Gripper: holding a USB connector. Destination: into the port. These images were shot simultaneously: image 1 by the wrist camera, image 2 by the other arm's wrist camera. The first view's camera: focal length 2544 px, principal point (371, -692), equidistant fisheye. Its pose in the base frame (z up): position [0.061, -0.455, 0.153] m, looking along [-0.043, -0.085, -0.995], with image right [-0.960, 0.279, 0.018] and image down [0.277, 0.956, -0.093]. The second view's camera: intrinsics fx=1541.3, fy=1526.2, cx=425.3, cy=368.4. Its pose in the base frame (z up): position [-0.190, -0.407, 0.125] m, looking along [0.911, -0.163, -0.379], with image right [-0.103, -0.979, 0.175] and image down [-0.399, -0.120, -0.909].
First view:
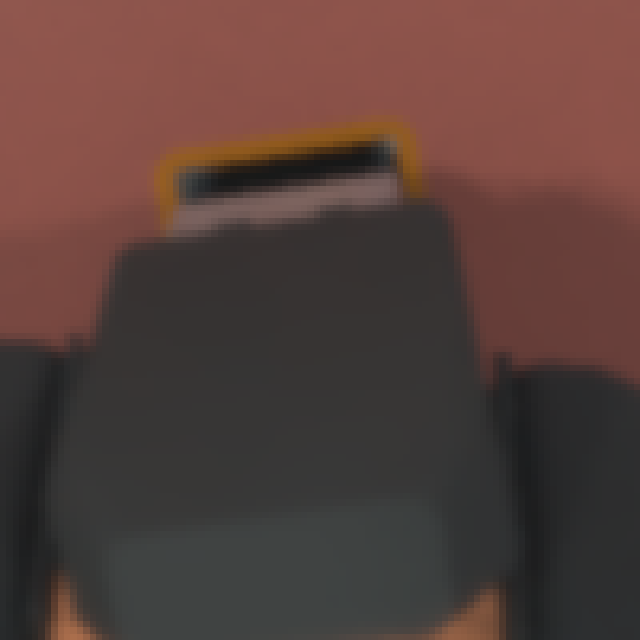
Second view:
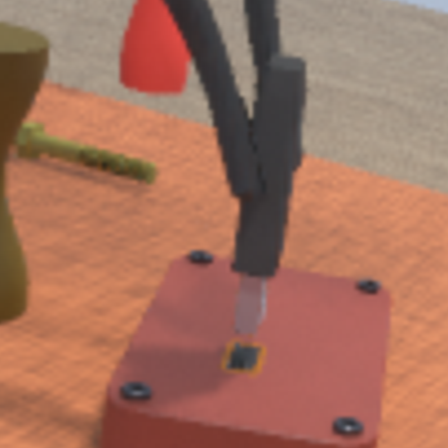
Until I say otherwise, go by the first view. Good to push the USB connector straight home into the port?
Yes. It's lined up and straight, so guide it straight in.
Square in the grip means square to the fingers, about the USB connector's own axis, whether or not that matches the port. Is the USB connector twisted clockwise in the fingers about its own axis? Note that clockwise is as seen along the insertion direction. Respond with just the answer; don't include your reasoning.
no
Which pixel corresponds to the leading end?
(292, 229)
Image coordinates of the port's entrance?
(291, 195)
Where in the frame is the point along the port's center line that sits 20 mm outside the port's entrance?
(286, 298)
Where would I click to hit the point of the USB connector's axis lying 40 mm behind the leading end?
(283, 498)
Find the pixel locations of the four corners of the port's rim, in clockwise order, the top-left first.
(172, 169), (395, 134), (410, 220), (188, 255)
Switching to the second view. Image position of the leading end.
(248, 322)
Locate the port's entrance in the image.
(243, 357)
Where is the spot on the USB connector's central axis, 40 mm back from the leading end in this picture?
(279, 112)
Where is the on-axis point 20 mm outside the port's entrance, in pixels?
(258, 257)
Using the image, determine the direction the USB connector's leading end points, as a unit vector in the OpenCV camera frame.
[-0.18, 0.91, 0.38]
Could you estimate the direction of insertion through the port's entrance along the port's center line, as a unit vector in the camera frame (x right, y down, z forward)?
[-0.17, 0.91, 0.38]
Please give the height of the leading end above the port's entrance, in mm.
7.1 mm
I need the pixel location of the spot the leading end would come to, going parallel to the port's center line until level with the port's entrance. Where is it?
(243, 357)
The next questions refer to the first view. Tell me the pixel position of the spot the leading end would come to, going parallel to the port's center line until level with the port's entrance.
(293, 196)
